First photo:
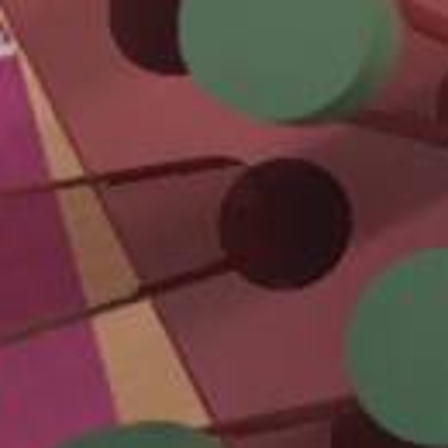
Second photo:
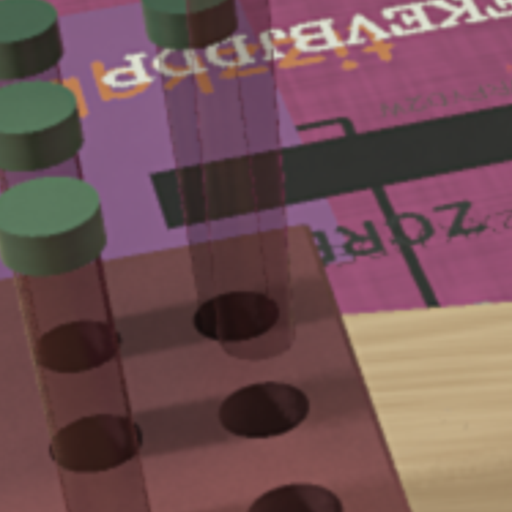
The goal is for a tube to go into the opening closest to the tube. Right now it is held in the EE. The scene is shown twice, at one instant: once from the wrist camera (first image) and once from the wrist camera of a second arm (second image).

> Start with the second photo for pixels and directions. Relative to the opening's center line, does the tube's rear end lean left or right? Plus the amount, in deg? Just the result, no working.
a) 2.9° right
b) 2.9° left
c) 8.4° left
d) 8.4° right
a
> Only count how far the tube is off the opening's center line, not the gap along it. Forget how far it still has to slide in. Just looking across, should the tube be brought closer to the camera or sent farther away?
farther away
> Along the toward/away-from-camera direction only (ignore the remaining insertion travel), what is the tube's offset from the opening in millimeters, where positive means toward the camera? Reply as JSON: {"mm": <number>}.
{"mm": 0.8}
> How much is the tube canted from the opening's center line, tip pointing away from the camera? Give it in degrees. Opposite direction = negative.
-7.5
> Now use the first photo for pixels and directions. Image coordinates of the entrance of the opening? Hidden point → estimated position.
(285, 224)
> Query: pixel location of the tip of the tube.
(221, 213)
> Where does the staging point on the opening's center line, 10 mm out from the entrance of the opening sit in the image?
(238, 220)
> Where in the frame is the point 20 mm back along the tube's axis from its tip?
(103, 241)
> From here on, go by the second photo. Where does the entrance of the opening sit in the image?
(264, 409)
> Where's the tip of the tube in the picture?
(257, 343)
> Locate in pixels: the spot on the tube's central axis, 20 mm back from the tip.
(245, 206)
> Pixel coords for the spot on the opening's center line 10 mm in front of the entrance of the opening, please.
(255, 350)
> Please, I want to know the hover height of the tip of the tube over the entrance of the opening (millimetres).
11.8
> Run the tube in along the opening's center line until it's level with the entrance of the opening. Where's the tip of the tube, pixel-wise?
(267, 413)
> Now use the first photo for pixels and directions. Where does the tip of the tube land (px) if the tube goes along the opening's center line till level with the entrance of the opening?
(277, 217)
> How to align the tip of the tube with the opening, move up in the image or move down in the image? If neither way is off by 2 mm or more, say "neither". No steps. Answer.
neither
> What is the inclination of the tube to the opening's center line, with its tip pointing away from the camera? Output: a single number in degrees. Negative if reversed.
1.0
